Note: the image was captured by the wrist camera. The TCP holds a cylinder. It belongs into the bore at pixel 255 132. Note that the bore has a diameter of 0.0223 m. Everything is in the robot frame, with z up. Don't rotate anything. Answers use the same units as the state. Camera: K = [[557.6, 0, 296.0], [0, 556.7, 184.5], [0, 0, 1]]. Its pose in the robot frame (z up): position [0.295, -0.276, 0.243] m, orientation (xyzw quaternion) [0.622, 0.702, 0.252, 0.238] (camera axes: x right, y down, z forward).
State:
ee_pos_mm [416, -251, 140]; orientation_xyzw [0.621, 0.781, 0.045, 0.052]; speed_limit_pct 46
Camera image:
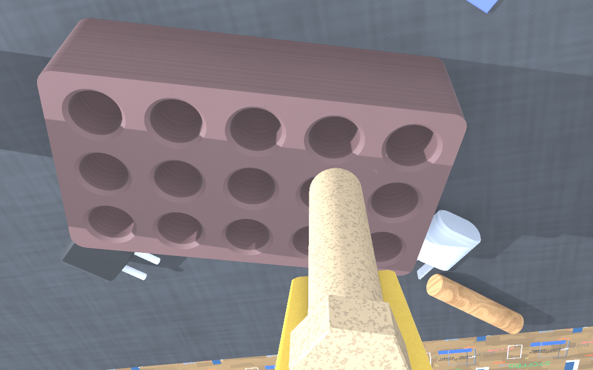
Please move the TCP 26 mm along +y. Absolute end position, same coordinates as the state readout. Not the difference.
[416, -225, 140]
